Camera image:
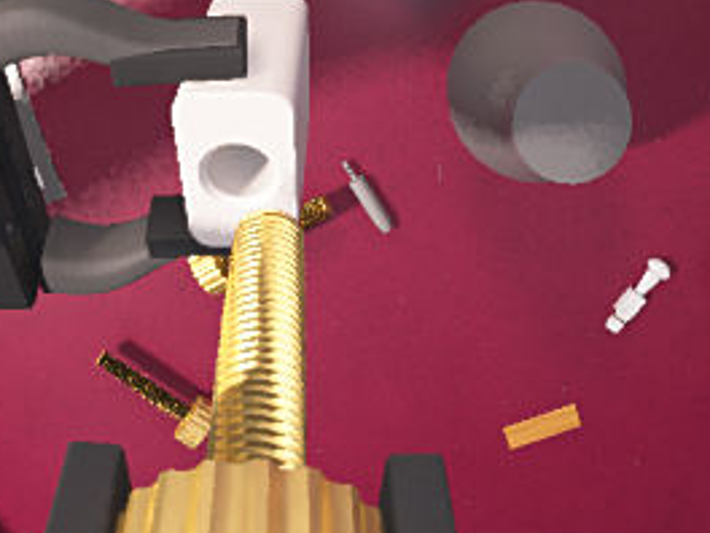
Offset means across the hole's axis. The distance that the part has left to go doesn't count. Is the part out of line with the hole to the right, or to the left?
right
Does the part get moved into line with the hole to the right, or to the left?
left
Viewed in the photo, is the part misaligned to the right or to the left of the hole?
Right
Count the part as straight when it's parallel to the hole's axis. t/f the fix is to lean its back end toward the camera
false
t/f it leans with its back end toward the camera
true
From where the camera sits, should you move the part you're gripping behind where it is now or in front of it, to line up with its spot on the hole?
Behind
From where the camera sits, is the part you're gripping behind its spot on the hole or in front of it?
In front
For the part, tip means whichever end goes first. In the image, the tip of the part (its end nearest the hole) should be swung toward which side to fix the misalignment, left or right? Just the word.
right
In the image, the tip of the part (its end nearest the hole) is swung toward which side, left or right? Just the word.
left
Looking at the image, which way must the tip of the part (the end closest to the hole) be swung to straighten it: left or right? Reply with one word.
right
